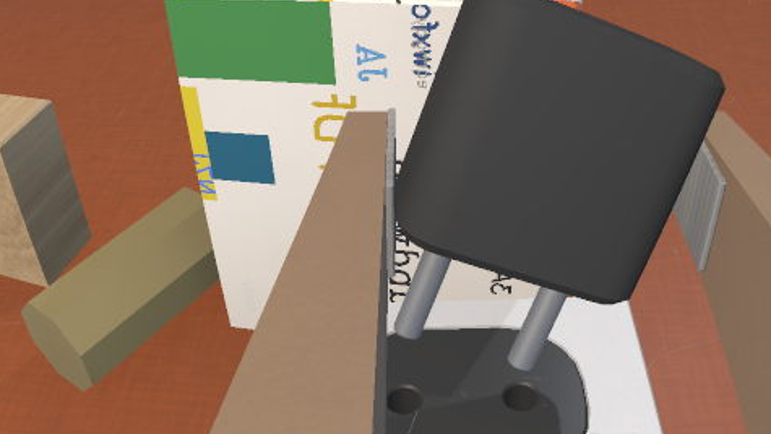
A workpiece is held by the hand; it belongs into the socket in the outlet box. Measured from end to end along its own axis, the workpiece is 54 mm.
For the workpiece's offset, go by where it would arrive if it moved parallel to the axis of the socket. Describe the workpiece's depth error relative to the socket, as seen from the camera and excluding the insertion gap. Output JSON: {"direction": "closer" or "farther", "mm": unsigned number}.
{"direction": "farther", "mm": 1}

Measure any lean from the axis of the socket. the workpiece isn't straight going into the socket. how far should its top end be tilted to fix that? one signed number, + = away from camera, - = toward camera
-20°

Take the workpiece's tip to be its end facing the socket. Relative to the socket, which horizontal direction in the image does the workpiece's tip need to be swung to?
Right

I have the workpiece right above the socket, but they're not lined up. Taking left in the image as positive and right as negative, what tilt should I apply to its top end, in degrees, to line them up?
20°

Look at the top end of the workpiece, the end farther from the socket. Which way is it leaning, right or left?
Right
